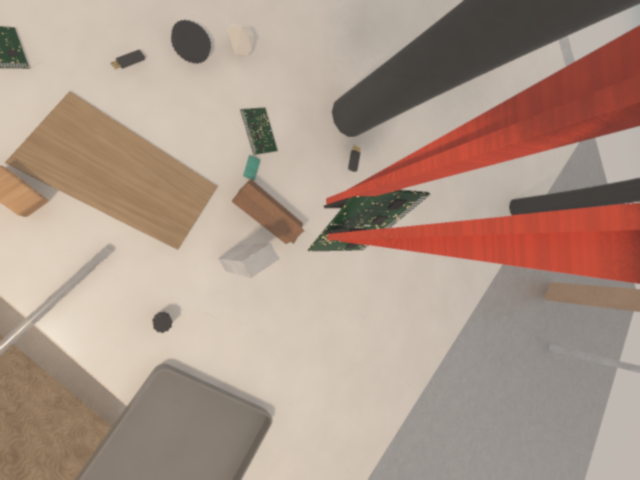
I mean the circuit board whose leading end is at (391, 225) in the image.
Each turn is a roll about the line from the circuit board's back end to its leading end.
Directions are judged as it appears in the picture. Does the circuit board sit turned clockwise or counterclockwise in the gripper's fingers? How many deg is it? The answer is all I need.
25 degrees counterclockwise
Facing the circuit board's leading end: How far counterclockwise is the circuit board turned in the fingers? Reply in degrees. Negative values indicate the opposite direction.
-25
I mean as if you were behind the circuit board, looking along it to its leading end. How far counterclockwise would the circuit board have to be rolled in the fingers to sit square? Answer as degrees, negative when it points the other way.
-25
